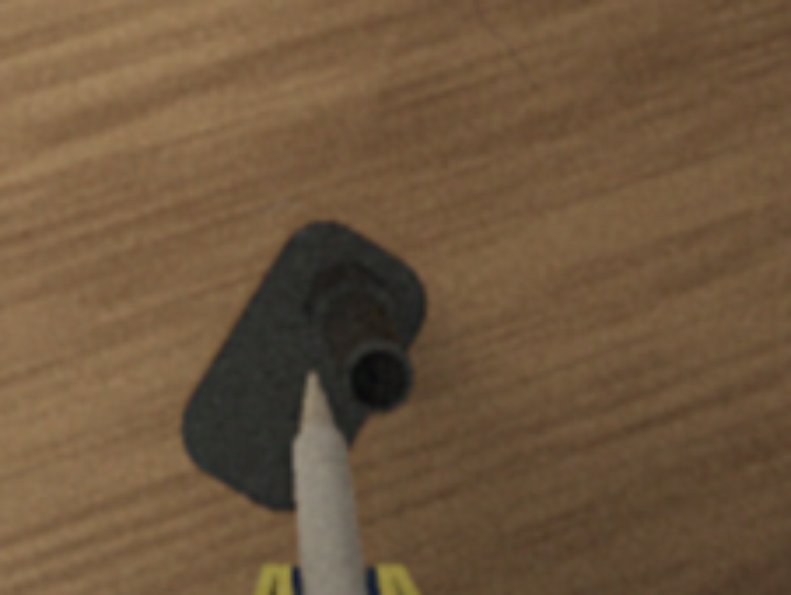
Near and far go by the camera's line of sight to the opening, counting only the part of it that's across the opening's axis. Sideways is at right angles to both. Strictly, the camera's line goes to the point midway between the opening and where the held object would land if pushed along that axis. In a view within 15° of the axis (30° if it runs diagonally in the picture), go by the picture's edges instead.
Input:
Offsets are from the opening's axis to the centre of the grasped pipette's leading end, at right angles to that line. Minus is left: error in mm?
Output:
-10 mm
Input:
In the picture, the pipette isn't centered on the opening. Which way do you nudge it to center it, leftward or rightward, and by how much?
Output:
Rightward, 10 mm
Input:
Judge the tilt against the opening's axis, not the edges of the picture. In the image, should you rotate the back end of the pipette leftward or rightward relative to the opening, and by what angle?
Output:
Rightward, 6°
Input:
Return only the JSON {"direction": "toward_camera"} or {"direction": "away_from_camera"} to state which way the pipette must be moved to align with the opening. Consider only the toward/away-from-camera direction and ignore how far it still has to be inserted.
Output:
{"direction": "away_from_camera"}
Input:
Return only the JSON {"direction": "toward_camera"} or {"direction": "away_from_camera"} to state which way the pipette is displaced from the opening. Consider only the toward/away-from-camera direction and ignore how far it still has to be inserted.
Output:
{"direction": "toward_camera"}
